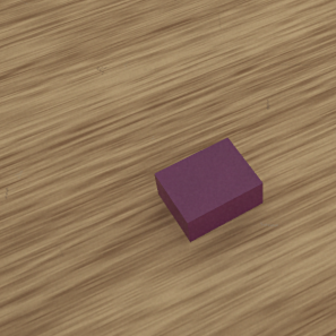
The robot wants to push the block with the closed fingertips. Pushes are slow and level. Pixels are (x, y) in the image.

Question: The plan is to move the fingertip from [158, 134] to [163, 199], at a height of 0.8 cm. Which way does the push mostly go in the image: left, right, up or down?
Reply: down

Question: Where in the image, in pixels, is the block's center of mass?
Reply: [209, 188]

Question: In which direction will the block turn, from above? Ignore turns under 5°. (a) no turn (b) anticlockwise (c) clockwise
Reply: b
